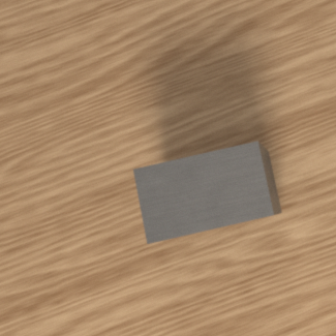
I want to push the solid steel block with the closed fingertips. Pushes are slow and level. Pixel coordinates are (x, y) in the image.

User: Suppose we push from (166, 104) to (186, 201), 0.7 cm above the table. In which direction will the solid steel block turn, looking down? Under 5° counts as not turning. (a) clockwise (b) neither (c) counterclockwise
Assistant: c
